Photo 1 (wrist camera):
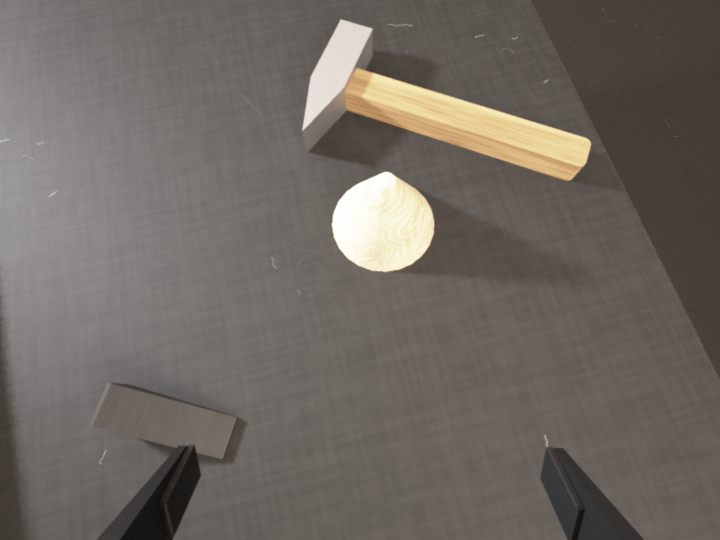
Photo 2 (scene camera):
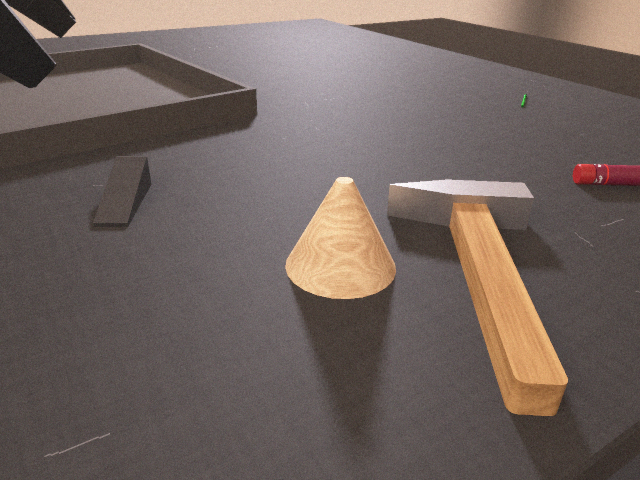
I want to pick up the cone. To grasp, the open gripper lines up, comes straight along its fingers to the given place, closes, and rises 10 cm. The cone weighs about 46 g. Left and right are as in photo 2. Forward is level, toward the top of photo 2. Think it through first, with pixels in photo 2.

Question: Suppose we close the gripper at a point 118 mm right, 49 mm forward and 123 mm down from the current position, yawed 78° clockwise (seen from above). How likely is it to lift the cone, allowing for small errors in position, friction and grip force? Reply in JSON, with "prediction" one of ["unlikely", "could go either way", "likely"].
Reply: Open fingertips: (254, 261) and (387, 223)
Their height above the table: 6 mm
Way in: clear.
The fingers overlap it by 12 mm from their tips.
They meet a corner or a slope.
That's too steep for friction to hold.
Answer: {"prediction": "unlikely"}
